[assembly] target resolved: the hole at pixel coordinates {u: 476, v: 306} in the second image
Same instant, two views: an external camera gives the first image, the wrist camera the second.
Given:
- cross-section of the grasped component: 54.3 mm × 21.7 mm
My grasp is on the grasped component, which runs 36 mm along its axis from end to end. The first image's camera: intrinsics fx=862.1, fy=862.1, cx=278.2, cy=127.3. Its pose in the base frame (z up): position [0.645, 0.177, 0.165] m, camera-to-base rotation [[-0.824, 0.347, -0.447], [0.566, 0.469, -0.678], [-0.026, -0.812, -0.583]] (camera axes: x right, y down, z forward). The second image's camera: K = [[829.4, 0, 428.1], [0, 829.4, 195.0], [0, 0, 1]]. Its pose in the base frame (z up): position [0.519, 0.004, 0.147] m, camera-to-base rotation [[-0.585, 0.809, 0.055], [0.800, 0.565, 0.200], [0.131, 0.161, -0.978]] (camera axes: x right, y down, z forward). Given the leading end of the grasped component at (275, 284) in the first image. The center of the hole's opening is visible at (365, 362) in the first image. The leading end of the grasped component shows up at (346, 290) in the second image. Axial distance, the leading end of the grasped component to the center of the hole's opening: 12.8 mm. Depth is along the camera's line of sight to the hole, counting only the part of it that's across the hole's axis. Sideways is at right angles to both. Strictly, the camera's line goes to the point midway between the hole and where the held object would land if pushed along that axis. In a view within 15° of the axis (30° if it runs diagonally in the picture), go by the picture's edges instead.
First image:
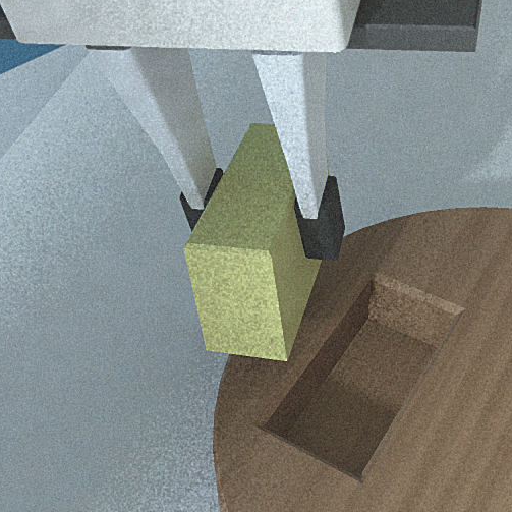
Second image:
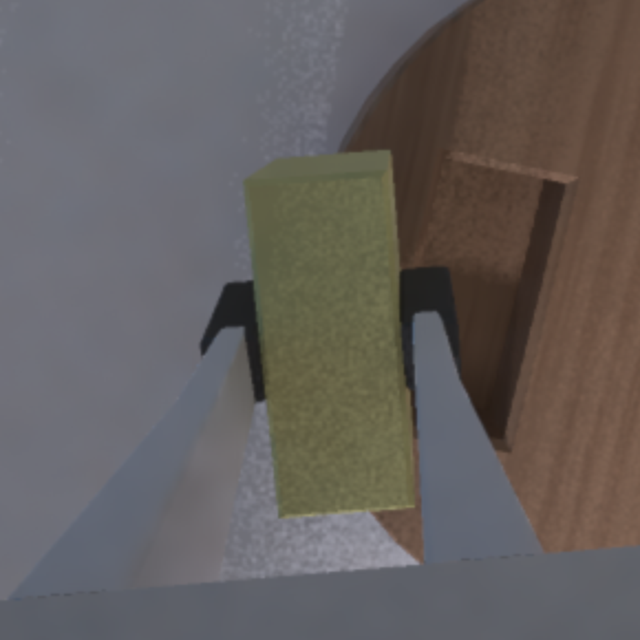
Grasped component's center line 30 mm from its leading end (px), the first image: (262, 199)
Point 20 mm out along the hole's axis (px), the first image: (368, 312)
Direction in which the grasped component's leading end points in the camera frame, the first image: [0.11, 0.84, 0.54]
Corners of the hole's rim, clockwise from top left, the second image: (445, 158), (569, 184), (505, 443), (385, 425)
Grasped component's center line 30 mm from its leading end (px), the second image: (334, 338)
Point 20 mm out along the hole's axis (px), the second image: (495, 336)
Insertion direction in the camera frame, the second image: [-0.13, -0.16, 0.98]
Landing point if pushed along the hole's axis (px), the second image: (344, 274)
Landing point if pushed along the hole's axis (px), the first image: (276, 316)
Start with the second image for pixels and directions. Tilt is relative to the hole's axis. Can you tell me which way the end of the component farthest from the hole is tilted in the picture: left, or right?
Left
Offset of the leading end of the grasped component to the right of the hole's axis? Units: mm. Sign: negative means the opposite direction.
-24
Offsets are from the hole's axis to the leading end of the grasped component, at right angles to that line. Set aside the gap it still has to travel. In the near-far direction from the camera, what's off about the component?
It's too near the camera.
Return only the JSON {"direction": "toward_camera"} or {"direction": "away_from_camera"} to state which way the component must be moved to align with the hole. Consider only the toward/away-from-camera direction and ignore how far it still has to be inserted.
{"direction": "away_from_camera"}
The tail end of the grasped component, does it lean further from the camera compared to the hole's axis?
No
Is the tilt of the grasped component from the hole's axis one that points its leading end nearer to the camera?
No
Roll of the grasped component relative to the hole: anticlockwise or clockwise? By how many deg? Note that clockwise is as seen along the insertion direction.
Anticlockwise, 17°
